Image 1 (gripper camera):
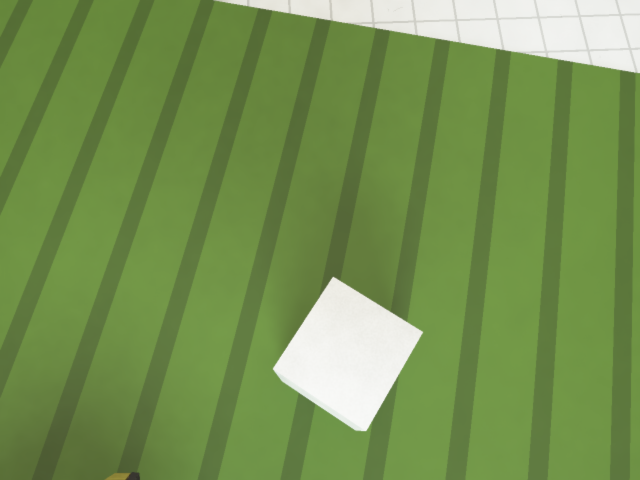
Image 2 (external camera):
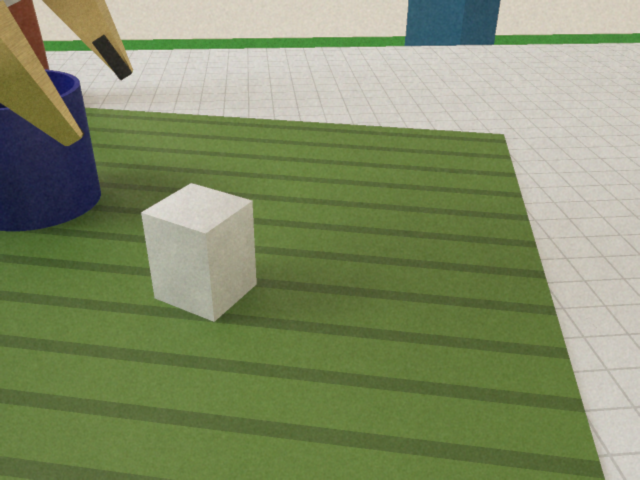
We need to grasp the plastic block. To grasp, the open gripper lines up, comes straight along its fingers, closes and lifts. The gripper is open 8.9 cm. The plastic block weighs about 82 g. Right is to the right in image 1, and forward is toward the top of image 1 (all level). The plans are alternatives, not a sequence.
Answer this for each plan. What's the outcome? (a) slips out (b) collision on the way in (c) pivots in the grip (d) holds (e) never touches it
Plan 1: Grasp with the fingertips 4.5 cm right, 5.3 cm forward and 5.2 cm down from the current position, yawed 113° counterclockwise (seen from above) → e
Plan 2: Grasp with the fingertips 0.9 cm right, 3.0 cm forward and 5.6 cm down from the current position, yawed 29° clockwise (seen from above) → d
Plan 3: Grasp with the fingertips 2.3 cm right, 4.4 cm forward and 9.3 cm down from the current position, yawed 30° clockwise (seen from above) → d
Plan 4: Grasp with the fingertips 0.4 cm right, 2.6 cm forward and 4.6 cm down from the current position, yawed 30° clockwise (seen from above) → e
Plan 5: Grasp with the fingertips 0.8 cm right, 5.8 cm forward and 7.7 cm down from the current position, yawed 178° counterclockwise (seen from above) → a
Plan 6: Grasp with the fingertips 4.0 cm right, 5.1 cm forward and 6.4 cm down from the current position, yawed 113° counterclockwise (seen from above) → a
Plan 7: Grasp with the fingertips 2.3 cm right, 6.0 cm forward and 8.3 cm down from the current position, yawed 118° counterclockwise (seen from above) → a
